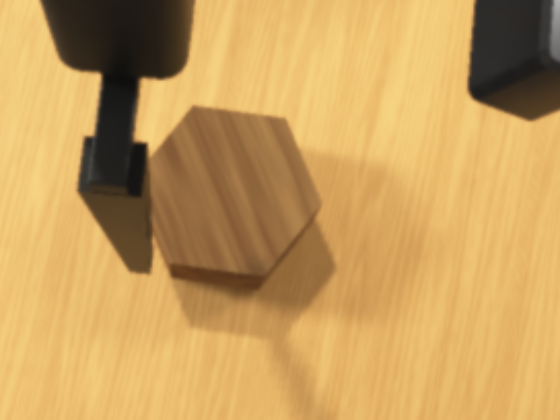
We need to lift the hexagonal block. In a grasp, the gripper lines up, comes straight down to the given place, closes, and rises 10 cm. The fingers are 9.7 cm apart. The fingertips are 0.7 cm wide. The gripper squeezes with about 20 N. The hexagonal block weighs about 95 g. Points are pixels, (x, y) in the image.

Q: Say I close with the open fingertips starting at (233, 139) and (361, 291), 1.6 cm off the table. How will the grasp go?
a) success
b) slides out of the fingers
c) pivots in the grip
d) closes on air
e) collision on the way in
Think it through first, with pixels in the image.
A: Way in: a finger hits the hexagonal block at (228, 130).
Answer: e
